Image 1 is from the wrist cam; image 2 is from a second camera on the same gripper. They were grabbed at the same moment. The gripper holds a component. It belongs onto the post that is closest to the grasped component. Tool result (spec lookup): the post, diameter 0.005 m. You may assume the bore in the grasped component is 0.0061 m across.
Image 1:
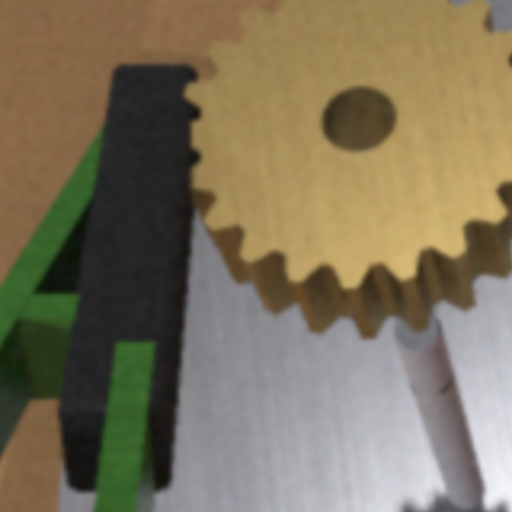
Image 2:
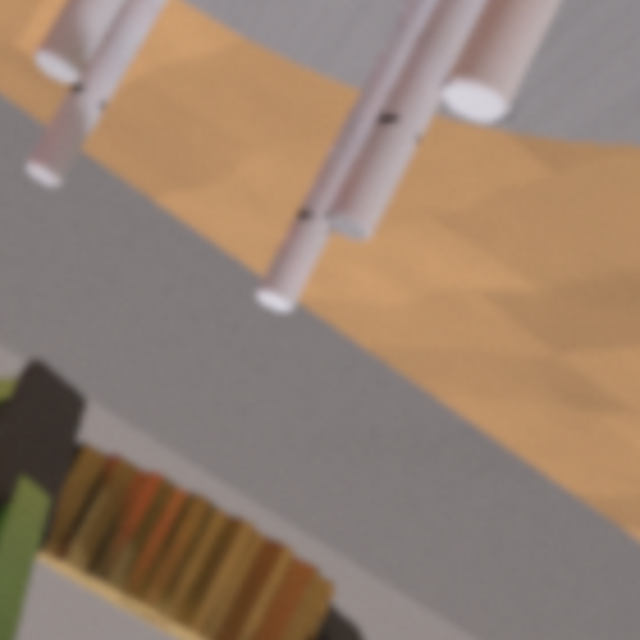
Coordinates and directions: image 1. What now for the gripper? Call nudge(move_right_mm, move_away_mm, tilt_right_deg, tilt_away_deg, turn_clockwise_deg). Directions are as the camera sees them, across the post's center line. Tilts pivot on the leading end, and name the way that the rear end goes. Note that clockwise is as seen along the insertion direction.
nudge(-0.4, 0.1, -1, 0, 0)
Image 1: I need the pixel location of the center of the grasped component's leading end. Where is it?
[375, 179]
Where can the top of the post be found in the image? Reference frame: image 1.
[417, 330]
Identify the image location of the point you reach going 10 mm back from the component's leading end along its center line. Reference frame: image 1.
[359, 120]
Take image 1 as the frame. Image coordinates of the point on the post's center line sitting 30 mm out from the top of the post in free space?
[374, 192]
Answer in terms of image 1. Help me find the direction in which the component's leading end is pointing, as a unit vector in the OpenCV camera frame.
[0.11, 0.47, 0.88]
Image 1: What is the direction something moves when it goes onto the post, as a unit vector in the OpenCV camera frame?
[0.12, 0.47, 0.88]
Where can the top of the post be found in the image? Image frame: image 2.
[346, 228]
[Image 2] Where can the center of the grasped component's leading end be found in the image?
[194, 516]
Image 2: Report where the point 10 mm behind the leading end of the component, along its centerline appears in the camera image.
[143, 611]
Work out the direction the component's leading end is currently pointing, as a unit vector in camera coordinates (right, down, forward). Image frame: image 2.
[0.47, -0.85, 0.21]
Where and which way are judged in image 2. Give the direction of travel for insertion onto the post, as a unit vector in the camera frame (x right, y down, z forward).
[0.46, -0.86, 0.21]
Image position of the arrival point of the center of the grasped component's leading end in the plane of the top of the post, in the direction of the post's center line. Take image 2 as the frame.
[343, 226]
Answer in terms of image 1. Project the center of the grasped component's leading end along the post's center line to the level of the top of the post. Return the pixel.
[421, 330]
